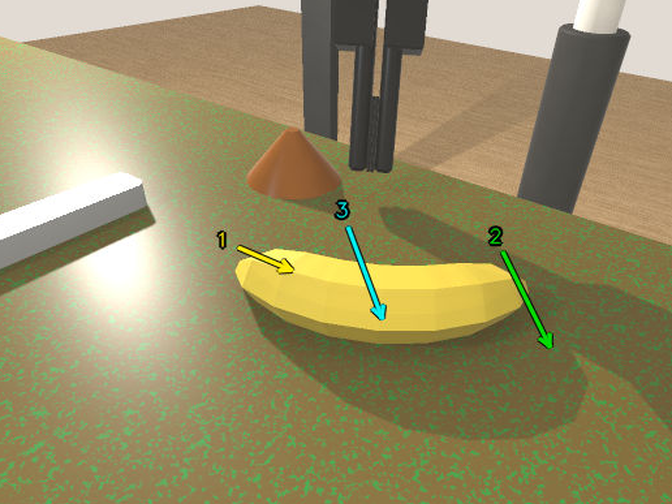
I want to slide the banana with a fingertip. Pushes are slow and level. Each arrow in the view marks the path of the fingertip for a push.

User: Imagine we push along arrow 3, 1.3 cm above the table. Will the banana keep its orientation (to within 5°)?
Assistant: No
